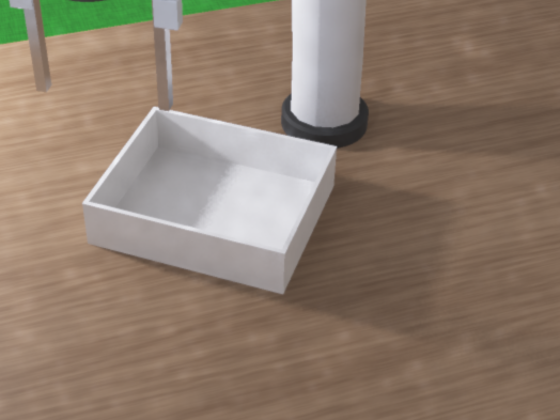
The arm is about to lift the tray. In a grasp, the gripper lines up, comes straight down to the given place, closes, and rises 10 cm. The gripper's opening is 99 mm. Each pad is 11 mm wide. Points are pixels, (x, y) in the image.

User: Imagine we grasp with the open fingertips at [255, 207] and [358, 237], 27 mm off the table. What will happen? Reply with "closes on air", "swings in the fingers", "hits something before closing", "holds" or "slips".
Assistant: holds
